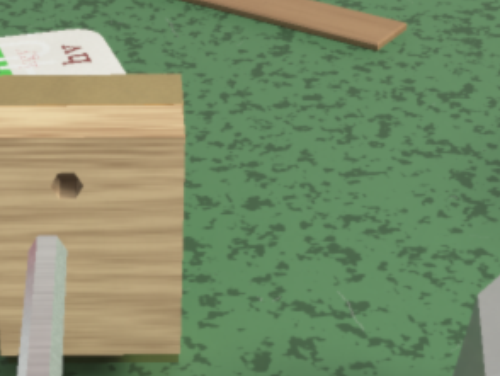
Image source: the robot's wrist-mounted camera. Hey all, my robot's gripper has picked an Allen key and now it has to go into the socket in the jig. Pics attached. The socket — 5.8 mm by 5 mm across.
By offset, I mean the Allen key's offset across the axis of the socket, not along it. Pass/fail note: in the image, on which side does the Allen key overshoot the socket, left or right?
Left

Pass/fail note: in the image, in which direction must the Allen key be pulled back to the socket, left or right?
Right

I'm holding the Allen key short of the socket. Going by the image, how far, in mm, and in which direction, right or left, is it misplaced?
2 mm, left

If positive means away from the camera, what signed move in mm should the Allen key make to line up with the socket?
+13 mm
